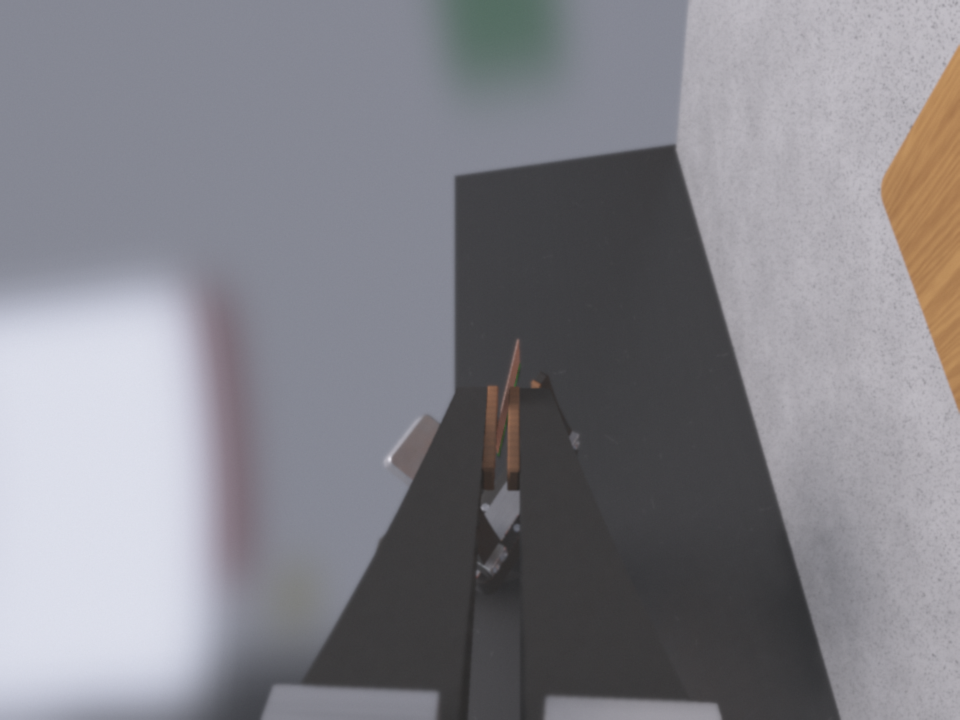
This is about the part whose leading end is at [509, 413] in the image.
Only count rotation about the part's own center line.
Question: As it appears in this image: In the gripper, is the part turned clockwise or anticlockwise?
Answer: Clockwise
